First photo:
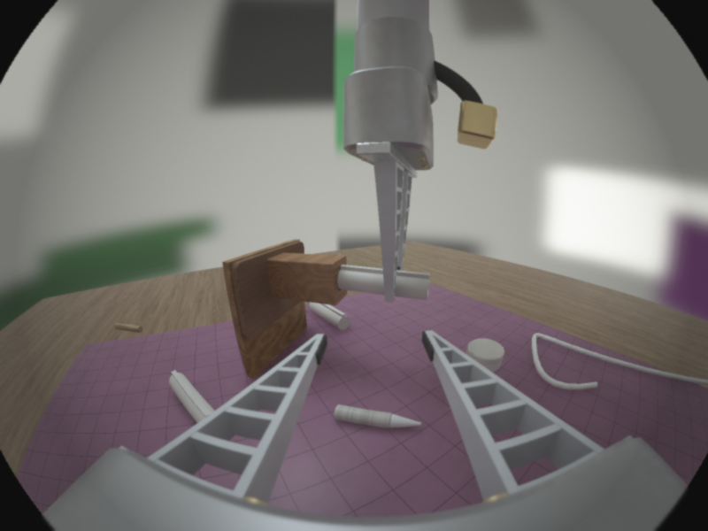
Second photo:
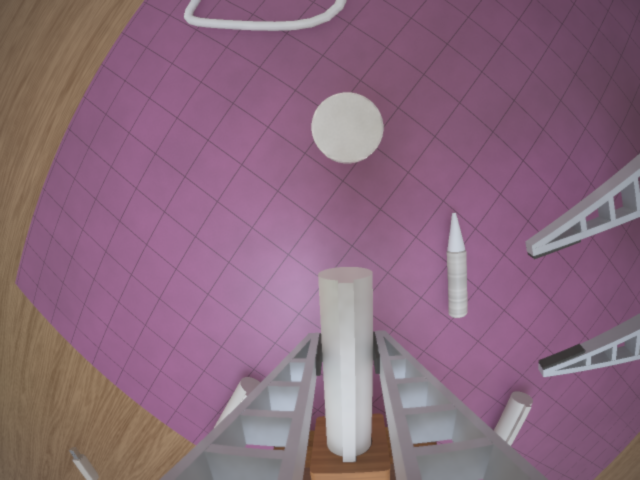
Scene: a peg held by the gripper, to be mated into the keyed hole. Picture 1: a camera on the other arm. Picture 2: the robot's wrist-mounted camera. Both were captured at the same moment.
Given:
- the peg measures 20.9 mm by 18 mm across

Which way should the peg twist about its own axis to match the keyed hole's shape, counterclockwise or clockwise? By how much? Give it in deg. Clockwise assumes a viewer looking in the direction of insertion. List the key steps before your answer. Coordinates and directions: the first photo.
Across its tip, its midline runs from (341, 267) to (341, 290)
Matched to the keyed hole, that would run from (341, 266) to (341, 290)
So it's rolled about 0°
Final answer: 0°
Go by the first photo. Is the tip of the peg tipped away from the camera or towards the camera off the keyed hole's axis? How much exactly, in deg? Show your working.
If it were straight, the peg would be seen about 70° from end-on
It's seen about 68° from end-on
Its back end leans 70 - 68 = 2° towards the camera, so its tip points away from the camera
Final answer: 2° away
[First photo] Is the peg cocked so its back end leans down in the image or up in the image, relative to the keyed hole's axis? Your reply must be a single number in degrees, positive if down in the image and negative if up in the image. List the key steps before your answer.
Tip at (341, 278)
50 mm back along its center line: (399, 285)
If it were straight, that would be at (400, 283)
The difference has a component of 2.1 px down in the image
At about 1.26 px/mm, that's 2.1 / 1.26 = 1.7 mm
Its back end leans asin(1.7 / 50) = 2° that way, so its tip points up in the image
Final answer: 2
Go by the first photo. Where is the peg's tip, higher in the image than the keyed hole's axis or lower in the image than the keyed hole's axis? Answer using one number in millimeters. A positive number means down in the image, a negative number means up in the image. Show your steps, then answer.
Tip at (341, 278), keyed hole at (340, 279)
Gap along the axis ≈ 0.5 mm
Pushed straight in, it lands at (341, 278)
Its miss has a component of 1.2 px up in the image
Scale that way ≈ 1.18 px/mm
Offset = 1.2 / 1.18 = 1.0 mm
Final answer: -1.0
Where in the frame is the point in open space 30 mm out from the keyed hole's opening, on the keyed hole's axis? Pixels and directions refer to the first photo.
(375, 282)
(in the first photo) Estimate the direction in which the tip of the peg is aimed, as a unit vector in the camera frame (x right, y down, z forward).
[-0.94, -0.10, 0.33]
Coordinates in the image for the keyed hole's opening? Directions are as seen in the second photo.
(349, 441)
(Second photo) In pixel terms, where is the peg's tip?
(349, 442)
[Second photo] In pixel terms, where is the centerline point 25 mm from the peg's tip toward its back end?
(348, 394)
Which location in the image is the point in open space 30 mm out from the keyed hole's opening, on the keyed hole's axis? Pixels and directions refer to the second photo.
(346, 384)
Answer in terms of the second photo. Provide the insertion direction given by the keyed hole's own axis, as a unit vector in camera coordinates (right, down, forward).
[0.08, 0.98, 0.17]
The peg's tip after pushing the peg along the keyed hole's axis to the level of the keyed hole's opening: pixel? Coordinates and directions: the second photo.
(349, 443)
